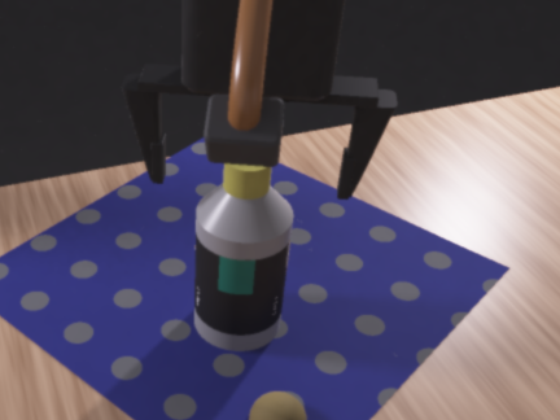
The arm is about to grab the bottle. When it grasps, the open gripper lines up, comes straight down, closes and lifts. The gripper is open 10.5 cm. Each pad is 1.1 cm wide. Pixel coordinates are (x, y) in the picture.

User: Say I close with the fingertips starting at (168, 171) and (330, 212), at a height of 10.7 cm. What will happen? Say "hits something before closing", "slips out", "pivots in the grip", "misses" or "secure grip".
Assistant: secure grip
